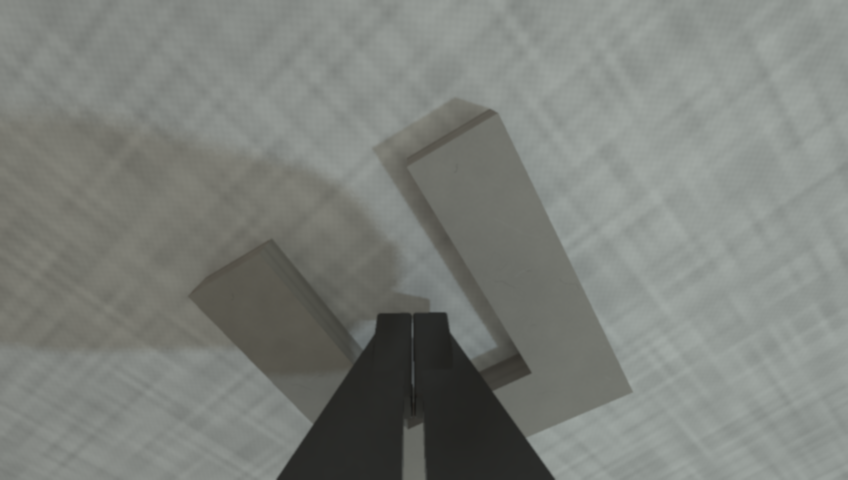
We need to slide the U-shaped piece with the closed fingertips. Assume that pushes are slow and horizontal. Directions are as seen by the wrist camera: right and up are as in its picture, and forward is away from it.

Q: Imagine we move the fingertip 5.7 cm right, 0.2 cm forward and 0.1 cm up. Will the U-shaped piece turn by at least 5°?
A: Yes.
